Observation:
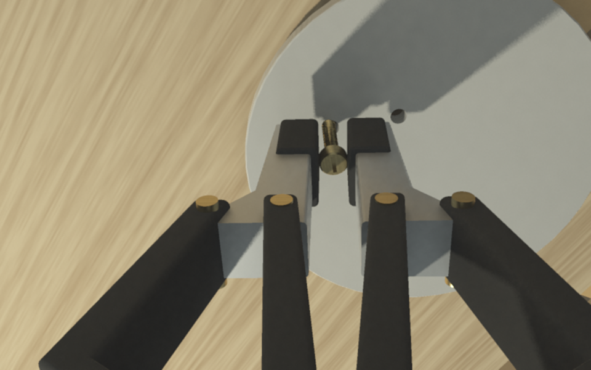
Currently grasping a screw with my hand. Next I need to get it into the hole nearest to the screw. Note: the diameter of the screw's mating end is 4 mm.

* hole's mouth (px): (331, 127)
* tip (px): (328, 125)
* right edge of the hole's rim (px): (339, 126)
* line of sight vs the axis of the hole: 26°
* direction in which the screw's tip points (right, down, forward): [-0.04, -0.63, 0.77]
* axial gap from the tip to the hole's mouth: 1.5 mm
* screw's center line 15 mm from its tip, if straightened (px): (332, 149)
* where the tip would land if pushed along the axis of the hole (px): (327, 122)
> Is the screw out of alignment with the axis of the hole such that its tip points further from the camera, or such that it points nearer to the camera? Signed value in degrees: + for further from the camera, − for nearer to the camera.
-8
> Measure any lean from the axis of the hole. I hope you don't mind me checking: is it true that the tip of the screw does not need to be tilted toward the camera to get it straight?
Yes
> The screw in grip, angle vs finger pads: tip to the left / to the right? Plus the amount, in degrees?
left, 4°
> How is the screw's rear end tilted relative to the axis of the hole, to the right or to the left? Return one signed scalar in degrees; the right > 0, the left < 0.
-1
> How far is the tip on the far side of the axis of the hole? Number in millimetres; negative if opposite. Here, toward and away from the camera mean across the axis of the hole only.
-1.8
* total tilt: 8°
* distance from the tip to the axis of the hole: 1.9 mm
